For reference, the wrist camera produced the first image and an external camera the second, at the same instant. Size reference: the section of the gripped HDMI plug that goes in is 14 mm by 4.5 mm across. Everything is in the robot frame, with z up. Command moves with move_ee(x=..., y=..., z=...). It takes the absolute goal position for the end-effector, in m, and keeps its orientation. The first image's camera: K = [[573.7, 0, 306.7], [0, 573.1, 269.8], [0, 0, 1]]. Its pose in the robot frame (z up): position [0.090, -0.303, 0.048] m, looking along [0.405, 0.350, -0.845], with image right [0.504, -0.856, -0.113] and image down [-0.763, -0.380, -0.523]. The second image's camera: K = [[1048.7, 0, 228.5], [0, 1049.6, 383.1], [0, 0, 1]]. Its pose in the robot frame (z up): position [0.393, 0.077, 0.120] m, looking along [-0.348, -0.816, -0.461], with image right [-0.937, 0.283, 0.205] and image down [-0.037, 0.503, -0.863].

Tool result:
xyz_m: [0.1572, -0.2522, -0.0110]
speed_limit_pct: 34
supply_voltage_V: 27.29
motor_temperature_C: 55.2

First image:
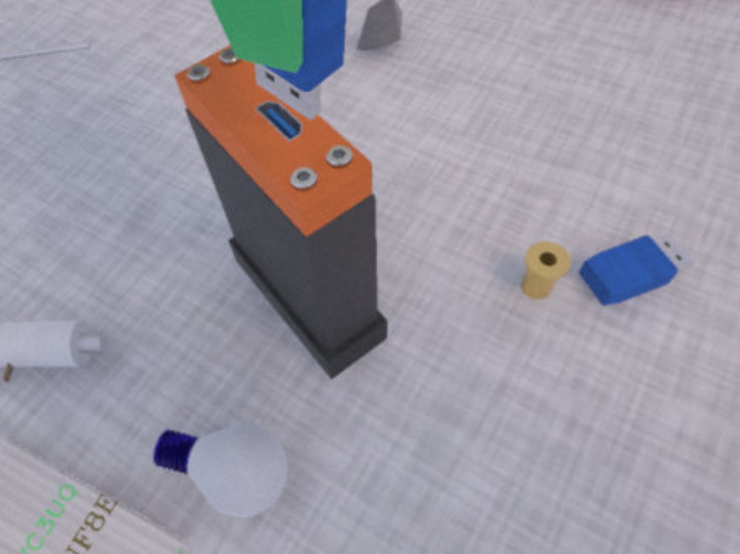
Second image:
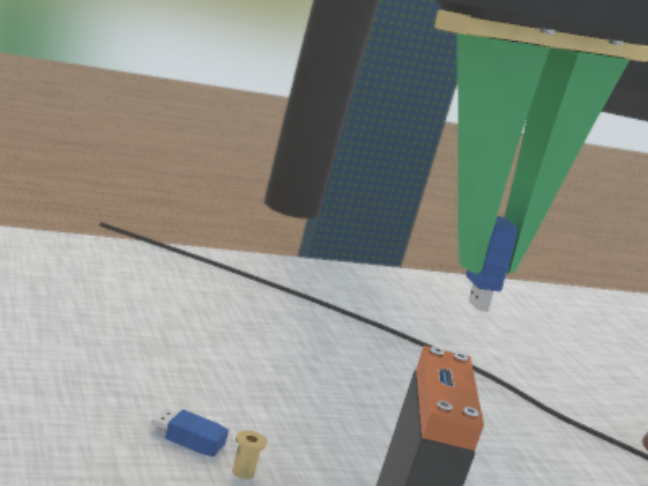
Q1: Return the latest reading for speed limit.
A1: 34%
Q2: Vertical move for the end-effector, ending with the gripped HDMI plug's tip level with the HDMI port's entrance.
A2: move_ee(x=0.1572, y=-0.2522, z=-0.0352)
